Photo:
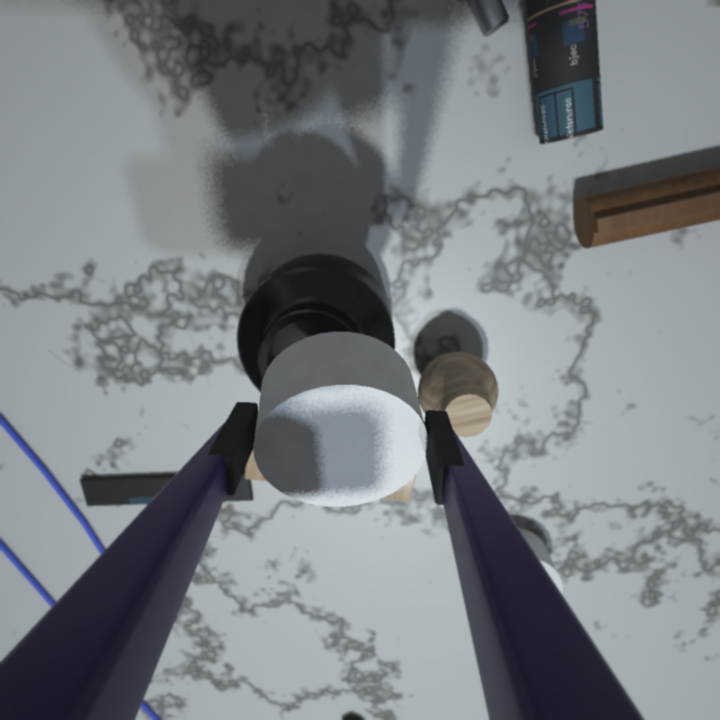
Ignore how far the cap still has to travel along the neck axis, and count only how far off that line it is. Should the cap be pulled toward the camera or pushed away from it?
pushed

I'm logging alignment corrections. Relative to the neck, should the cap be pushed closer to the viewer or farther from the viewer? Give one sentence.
It should be pushed farther from the viewer.

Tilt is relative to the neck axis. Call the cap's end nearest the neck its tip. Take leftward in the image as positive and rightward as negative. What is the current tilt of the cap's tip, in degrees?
8°

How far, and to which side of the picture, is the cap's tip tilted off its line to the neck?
8° to the left

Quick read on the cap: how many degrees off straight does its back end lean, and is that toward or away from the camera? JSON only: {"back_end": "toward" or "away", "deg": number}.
{"back_end": "away", "deg": 15}

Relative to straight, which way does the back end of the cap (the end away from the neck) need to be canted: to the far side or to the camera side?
Camera side

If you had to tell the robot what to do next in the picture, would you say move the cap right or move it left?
I'd say move it left.
